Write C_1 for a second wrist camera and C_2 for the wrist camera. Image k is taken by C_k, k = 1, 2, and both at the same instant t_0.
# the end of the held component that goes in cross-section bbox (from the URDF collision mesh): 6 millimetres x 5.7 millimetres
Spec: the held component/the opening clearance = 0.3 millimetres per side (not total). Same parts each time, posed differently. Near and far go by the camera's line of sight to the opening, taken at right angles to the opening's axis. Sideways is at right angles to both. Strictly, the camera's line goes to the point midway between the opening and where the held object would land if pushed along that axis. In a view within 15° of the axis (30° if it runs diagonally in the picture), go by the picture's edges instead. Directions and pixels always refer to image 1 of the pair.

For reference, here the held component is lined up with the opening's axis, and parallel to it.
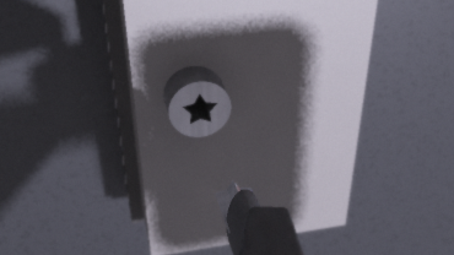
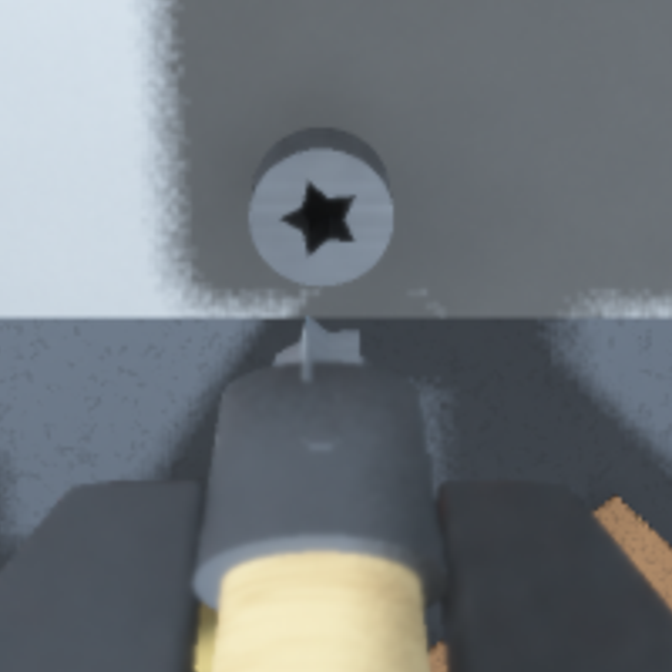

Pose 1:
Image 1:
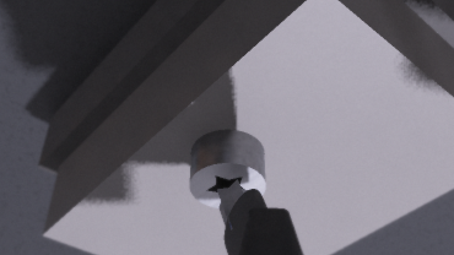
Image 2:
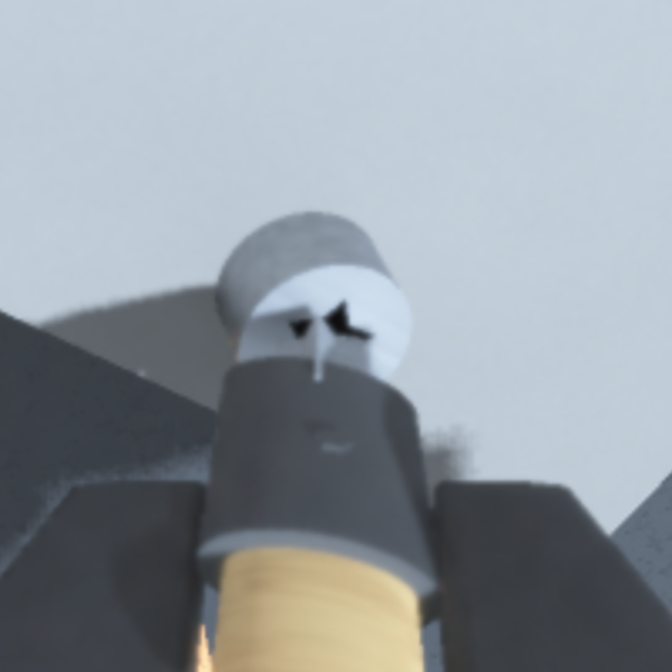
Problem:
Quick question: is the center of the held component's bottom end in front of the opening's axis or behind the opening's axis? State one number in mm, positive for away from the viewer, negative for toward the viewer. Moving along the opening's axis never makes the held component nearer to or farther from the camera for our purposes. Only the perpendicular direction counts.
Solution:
-1.1
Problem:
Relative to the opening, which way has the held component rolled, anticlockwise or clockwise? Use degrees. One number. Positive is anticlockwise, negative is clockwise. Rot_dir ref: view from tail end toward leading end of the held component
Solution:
+24
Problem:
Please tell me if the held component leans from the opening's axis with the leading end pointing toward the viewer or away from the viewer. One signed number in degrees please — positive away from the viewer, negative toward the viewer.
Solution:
+16
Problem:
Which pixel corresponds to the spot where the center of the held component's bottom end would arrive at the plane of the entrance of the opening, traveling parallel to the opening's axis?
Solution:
(232, 183)

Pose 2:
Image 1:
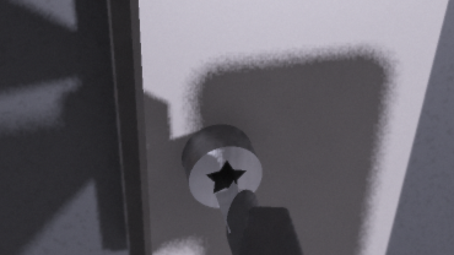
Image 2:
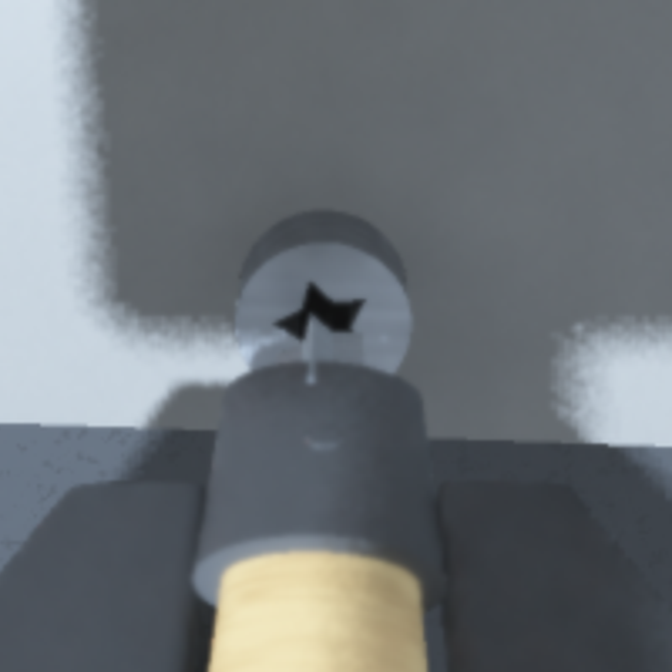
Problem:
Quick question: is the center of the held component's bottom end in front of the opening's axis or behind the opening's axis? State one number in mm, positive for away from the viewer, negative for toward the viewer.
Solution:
+0.1
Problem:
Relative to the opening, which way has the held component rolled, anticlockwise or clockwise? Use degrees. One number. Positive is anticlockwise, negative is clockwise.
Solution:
0
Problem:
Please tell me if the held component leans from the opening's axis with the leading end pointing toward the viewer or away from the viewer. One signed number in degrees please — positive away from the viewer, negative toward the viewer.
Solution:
0
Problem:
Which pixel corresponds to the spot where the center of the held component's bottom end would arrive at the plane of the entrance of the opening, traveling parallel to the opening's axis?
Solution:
(226, 178)

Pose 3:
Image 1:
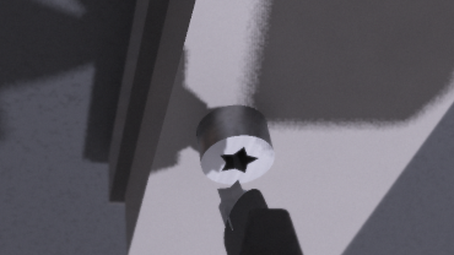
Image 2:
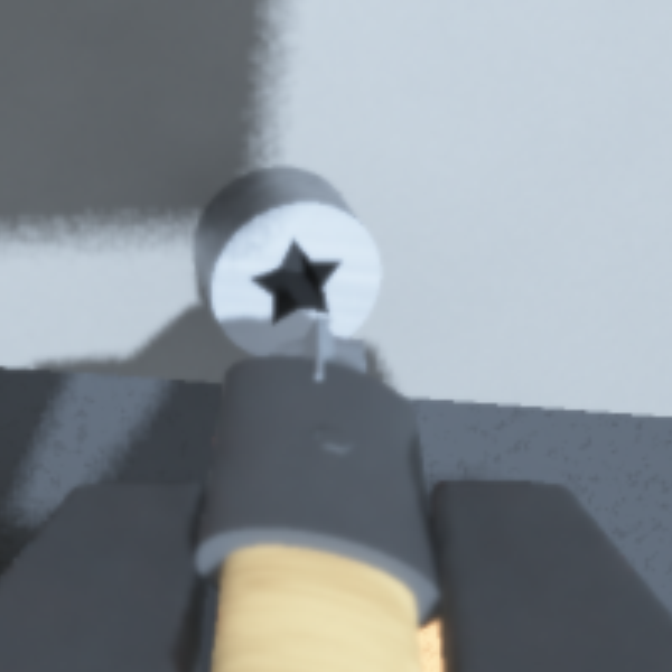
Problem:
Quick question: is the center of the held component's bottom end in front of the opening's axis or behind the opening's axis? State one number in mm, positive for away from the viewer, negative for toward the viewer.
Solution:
-0.5
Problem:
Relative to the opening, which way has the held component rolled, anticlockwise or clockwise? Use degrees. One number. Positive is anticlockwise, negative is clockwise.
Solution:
-3
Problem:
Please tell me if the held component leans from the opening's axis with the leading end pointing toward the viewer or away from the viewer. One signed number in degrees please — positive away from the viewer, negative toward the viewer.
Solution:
+14
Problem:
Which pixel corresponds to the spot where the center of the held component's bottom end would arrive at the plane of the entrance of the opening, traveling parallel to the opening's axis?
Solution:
(227, 161)

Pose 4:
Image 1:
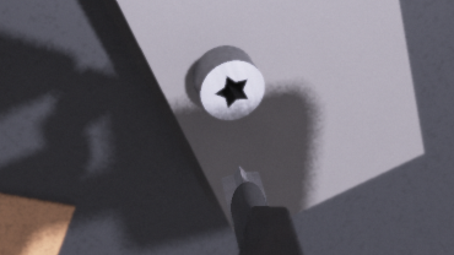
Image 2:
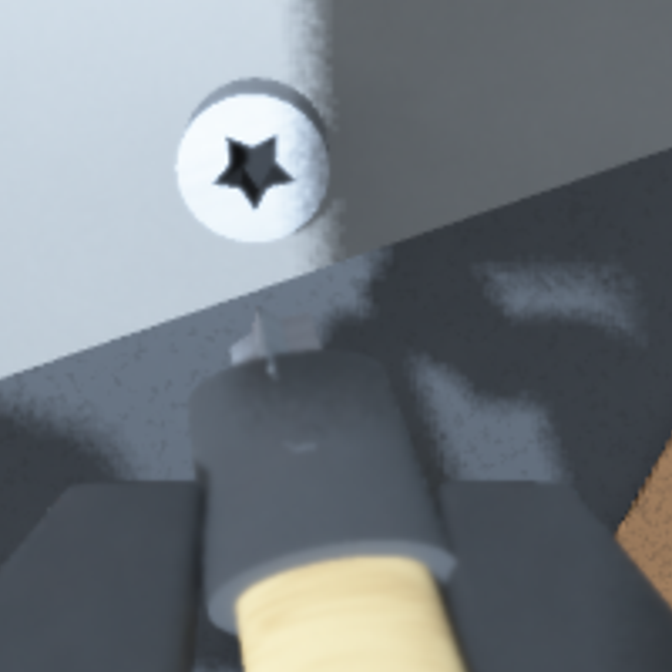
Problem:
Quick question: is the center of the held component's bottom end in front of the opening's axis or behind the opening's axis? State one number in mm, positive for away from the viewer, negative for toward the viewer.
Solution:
+0.1
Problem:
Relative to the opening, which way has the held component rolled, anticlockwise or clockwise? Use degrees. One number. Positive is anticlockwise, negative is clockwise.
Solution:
-13
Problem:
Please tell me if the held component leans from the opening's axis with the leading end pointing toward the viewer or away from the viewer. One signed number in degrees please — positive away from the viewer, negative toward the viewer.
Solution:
-5
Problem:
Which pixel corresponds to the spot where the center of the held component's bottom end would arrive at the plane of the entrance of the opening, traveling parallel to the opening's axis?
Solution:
(205, 106)
